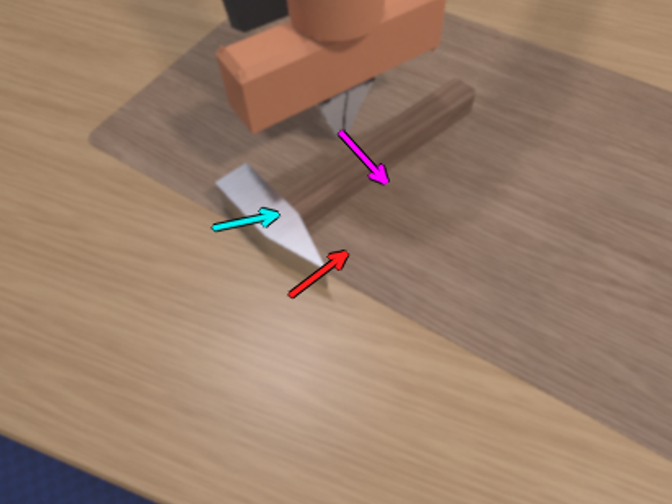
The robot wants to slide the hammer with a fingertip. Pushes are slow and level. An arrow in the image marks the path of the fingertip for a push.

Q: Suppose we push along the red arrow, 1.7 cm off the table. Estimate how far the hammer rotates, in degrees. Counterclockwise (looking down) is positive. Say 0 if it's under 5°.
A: 21

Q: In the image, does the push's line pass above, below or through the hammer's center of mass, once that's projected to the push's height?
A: Below it

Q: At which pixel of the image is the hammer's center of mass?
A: (282, 211)

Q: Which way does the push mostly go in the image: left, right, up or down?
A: right

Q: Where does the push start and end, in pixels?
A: From (291, 294) to (344, 254)
